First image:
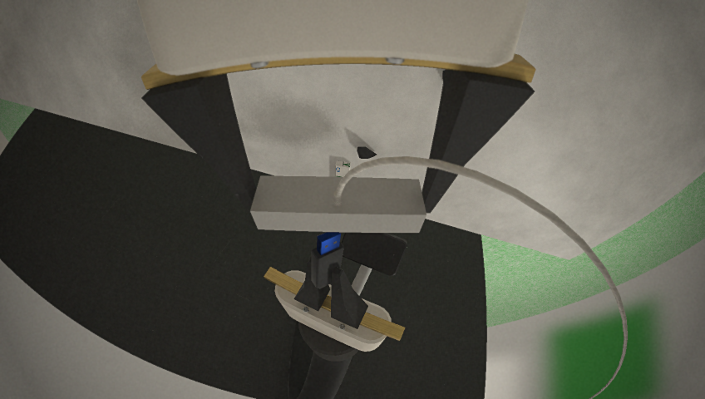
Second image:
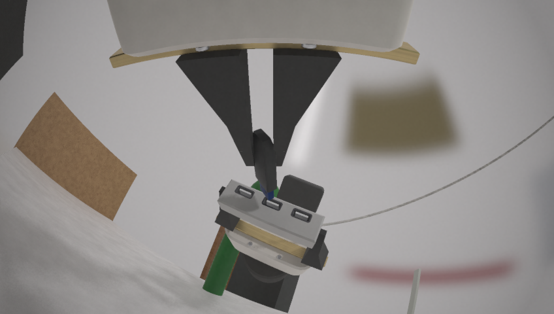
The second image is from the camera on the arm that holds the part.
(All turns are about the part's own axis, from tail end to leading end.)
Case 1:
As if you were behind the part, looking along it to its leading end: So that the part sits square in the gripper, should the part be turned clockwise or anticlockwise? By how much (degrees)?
Clockwise, 31 deg
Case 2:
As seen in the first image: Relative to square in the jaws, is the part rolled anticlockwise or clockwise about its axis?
Clockwise
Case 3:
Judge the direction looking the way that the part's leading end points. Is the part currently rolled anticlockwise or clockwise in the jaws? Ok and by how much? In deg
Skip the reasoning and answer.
Anticlockwise, 31 deg
